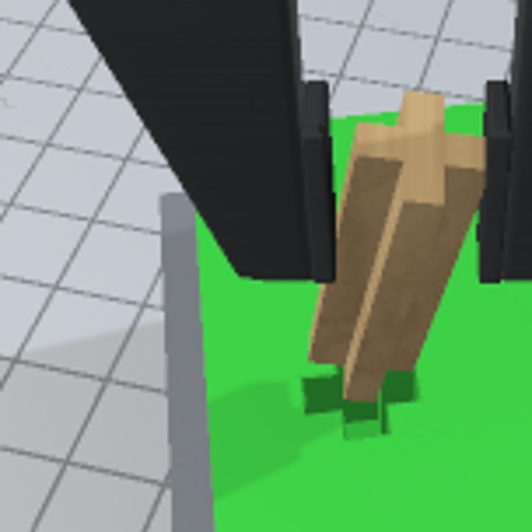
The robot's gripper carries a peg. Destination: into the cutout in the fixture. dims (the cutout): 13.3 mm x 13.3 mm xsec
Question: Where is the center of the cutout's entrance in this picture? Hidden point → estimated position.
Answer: (361, 387)
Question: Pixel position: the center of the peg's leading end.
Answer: (361, 353)
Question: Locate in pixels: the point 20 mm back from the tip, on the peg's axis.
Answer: (389, 259)
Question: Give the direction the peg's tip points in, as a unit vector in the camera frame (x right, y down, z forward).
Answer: [-0.17, 0.49, 0.85]
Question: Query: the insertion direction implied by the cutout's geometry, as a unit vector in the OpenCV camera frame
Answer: [0.00, 0.63, 0.78]
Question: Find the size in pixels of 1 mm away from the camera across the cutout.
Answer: 7.0
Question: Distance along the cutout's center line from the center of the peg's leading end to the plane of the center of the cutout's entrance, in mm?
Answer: 8.0 mm
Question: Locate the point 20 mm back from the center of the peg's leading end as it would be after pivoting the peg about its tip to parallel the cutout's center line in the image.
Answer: (355, 232)
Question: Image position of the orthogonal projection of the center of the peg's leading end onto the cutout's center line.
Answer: (360, 346)
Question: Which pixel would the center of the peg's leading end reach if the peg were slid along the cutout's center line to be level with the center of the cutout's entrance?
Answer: (363, 394)
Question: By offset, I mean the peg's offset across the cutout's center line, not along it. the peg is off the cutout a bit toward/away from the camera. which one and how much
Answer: toward, 0.9 mm
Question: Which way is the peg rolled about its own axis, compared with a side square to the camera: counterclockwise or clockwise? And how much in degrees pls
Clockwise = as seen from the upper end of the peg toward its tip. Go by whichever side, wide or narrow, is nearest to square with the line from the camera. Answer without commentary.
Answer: 13° counterclockwise
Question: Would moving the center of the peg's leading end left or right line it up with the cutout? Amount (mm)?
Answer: 0.1 mm left
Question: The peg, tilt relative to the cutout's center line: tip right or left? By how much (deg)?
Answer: 9° left
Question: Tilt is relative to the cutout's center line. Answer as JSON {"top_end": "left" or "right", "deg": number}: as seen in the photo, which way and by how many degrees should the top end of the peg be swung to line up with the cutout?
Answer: {"top_end": "left", "deg": 9}
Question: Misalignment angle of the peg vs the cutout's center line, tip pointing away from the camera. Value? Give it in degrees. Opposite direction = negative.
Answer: 10
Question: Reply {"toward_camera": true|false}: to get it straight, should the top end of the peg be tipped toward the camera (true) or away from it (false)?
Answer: {"toward_camera": false}
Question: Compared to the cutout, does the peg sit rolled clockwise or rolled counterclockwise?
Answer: clockwise
